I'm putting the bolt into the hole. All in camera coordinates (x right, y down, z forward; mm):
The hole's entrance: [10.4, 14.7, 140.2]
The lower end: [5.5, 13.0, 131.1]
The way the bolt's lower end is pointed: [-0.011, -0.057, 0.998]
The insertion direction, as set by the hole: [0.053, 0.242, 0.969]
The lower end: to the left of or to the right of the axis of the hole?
Left
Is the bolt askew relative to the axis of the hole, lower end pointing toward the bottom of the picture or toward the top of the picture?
Up
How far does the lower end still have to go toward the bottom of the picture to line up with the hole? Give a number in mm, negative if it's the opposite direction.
-0.5
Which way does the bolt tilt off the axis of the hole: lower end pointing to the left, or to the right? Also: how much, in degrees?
4 deg left
